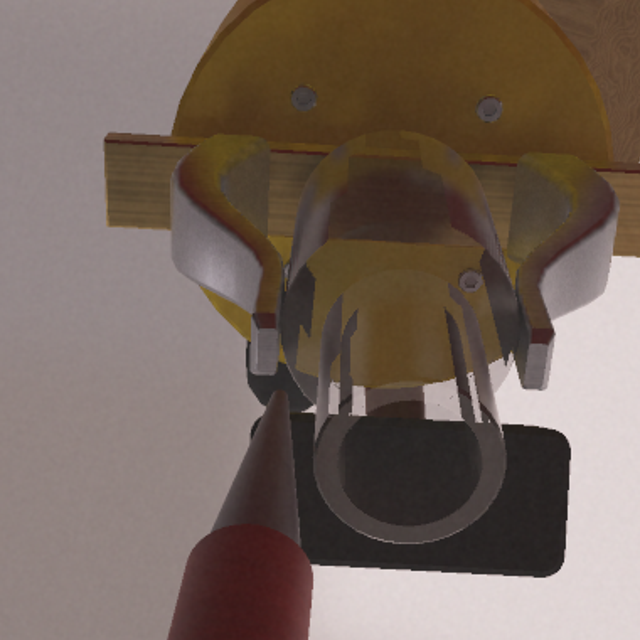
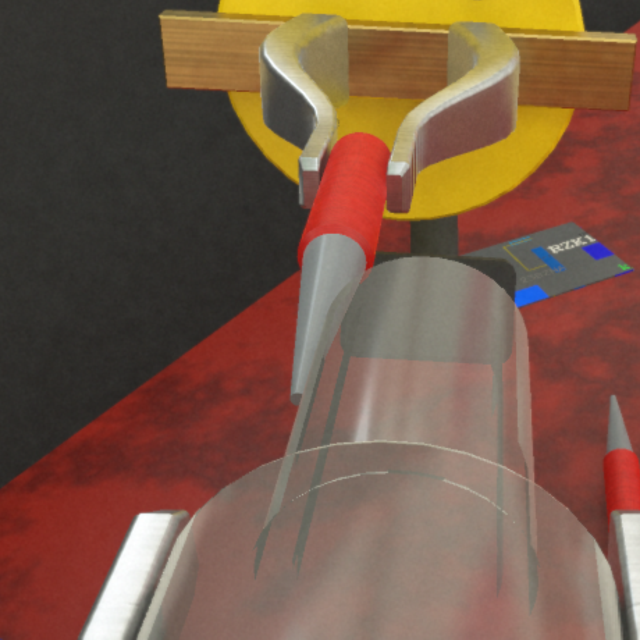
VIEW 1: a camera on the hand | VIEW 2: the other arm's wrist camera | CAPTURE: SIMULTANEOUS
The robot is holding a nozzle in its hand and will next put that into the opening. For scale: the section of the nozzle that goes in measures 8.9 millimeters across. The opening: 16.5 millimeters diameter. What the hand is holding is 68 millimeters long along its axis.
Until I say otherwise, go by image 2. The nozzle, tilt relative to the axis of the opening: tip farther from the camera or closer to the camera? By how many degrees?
0 degrees
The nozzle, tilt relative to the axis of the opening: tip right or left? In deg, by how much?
Right, 1 degree
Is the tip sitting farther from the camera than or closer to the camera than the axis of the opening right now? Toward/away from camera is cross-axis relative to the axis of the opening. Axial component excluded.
Farther
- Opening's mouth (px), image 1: (409, 464)
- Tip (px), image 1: (279, 397)
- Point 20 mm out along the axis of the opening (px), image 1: (417, 567)
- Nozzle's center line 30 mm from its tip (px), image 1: (252, 557)
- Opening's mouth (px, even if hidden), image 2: (425, 345)
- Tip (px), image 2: (297, 399)
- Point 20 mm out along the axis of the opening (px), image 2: (436, 255)
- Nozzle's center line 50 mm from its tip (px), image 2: (349, 205)
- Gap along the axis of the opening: 2.4 mm
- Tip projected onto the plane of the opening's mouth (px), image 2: (294, 412)
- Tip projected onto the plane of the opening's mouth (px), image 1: (281, 387)
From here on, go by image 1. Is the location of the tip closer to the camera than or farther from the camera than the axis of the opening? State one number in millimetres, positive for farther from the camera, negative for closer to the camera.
-9.5
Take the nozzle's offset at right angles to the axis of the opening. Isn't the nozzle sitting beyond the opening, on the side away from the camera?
No
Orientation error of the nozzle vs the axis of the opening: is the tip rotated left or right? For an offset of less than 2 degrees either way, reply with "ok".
ok
